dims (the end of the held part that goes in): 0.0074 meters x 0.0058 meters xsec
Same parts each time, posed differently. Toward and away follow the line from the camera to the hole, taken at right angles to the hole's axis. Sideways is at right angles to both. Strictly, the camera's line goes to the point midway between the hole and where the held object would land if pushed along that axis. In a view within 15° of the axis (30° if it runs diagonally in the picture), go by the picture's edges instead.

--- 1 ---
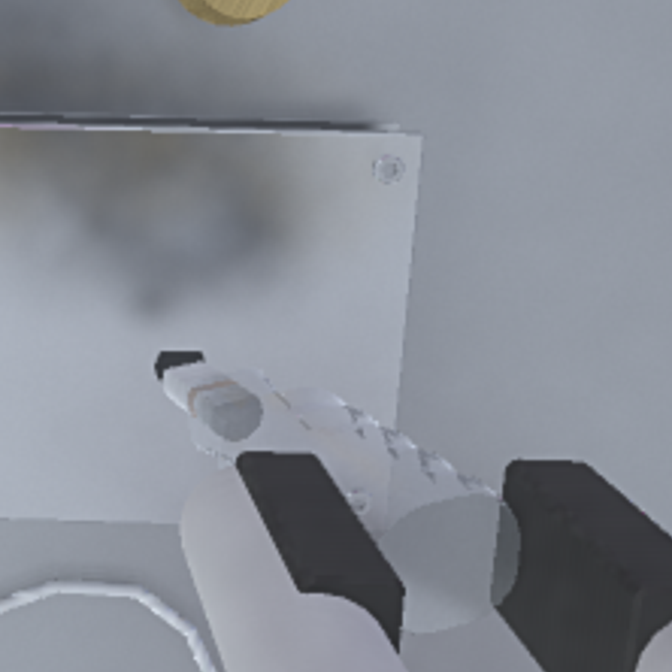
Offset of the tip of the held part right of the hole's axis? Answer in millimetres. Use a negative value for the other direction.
-0.2

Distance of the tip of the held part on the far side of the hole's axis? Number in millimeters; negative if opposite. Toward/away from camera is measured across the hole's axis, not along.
-5.8

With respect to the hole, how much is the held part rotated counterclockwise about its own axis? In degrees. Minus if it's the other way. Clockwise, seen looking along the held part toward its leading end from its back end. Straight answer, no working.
9.4
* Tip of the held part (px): [184, 378]
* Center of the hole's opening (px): [180, 366]
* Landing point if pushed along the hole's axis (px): [163, 336]
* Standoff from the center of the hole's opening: 23.2 mm

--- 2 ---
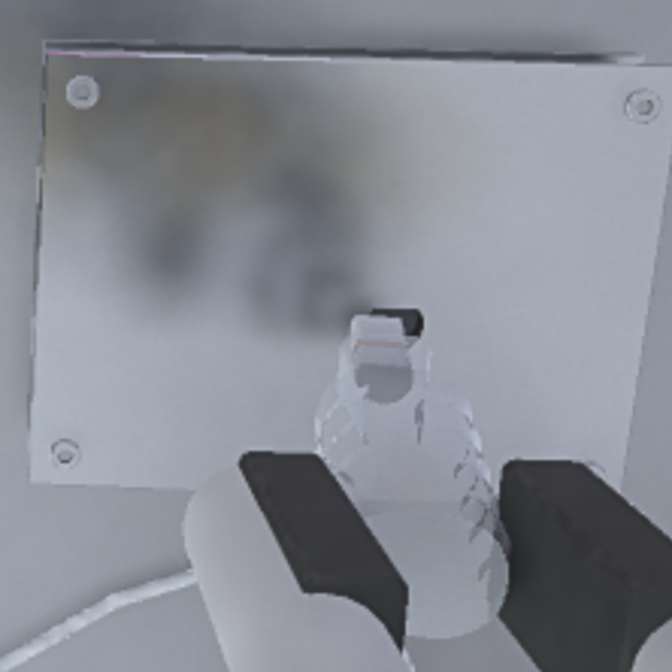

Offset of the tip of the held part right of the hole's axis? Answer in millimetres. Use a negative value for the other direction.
-3.4

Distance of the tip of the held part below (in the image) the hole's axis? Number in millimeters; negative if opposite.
-0.2

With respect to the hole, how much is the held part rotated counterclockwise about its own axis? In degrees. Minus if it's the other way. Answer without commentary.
0.0
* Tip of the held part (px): [376, 329]
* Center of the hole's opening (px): [395, 325]
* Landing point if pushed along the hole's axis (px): [371, 323]
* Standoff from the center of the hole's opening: 2.8 mm

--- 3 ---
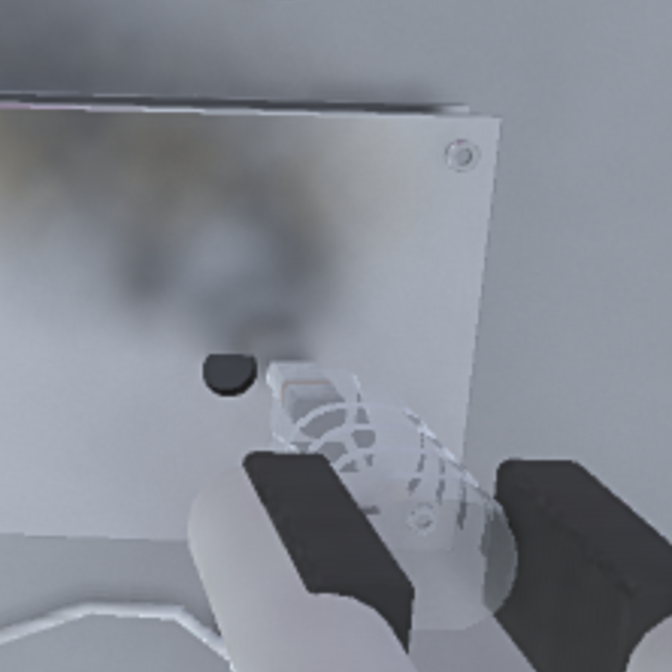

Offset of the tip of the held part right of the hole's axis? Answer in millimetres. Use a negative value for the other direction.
8.8

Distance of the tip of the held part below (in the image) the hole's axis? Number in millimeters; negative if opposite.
0.0

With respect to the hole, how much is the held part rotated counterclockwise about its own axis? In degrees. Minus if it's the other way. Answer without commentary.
0.8
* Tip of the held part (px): [291, 374]
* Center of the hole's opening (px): [230, 370]
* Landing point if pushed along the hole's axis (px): [289, 371]
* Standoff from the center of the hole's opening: 1.4 mm

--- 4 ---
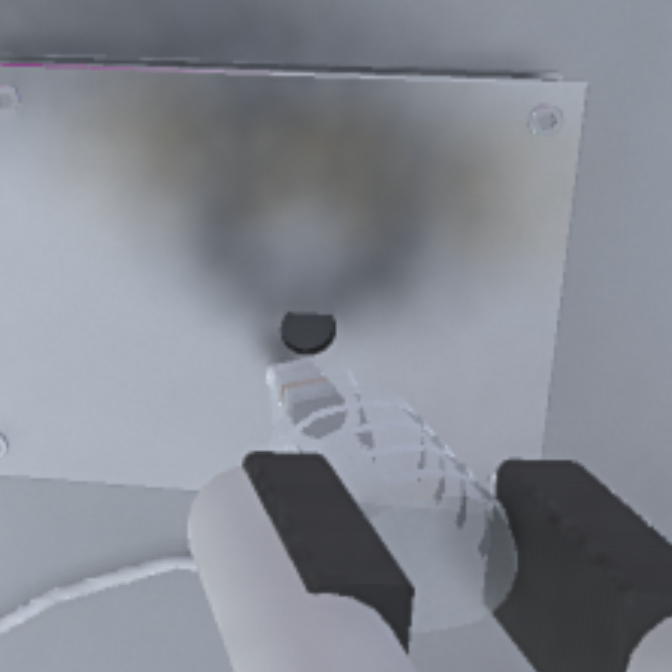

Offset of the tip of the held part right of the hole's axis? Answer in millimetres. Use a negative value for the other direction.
-4.3

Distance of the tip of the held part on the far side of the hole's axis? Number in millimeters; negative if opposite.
3.4

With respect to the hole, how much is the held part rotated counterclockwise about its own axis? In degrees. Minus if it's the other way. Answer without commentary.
13.6
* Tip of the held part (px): [291, 374]
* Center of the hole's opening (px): [308, 329]
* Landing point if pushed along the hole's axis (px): [287, 358]
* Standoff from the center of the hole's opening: 8.4 mm

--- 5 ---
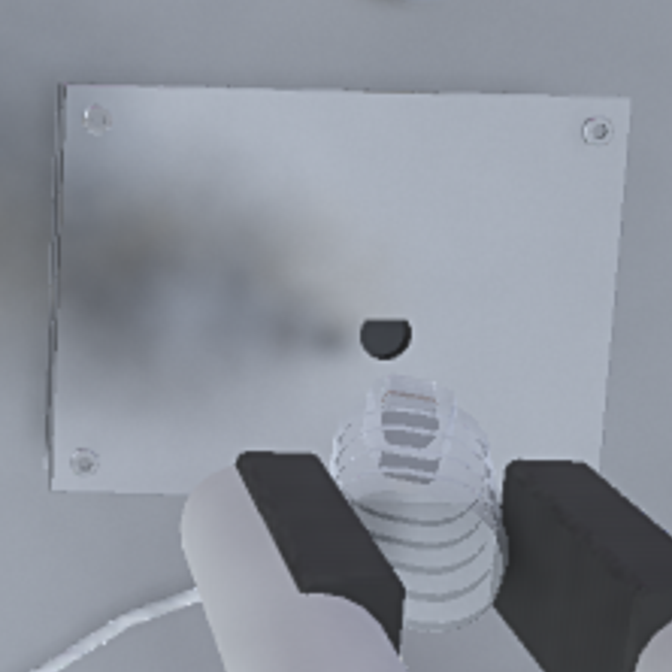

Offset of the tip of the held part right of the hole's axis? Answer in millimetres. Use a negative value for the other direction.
-2.6

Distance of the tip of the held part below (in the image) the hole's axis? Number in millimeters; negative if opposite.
4.4

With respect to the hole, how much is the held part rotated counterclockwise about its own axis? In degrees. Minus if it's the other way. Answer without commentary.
-5.1
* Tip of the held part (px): [408, 390]
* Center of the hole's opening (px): [385, 334]
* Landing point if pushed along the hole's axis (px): [368, 361]
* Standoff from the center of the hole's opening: 21.4 mm
